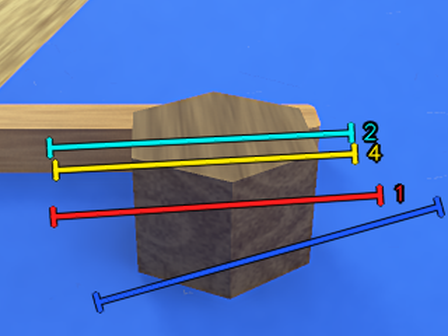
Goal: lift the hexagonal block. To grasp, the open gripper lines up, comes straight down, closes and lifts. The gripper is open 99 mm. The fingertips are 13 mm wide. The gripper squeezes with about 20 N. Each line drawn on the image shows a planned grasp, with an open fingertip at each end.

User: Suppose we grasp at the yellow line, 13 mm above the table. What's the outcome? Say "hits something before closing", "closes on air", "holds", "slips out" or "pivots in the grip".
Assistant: slips out
